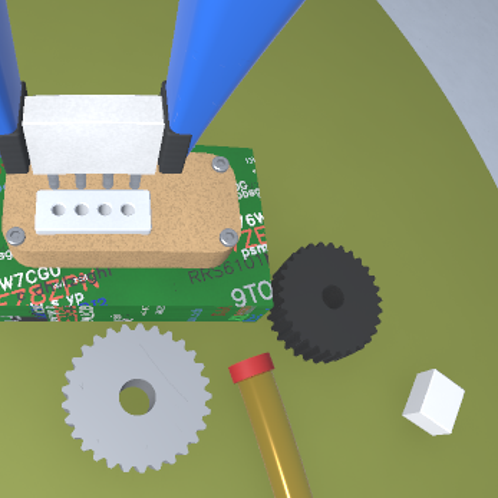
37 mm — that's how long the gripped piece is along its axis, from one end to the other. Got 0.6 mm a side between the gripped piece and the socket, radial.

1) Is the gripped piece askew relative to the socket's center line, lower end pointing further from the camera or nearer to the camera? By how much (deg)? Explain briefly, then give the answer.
If it were straight, the gripped piece would be seen about 31° from end-on
It's seen about 30° from end-on
Its rear end leans 31 - 30 = 1° nearer to the camera, so its lower end points further from the camera
So: further, 1 deg
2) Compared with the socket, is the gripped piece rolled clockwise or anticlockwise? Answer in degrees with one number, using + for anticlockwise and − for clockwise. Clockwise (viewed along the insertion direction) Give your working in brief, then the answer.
Across its lower end, its midline runs from (49, 185) to (139, 185)
Matched to the socket, that would run from (49, 185) to (139, 185)
So it's rolled about 0°
So: 0
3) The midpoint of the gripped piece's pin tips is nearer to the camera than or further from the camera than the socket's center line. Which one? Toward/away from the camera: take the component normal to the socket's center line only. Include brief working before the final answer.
Lower end at (94, 184), socket at (93, 208)
Gap along the axis ≈ 23.6 mm
Pushed straight in, it lands at (95, 219)
Its miss has a component of 11.0 px nearer to the camera
Scale that way ≈ 2.56 px/mm
Offset = 11.0 / 2.56 = 4.3 mm
So: nearer
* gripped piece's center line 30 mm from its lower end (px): (93, 125)
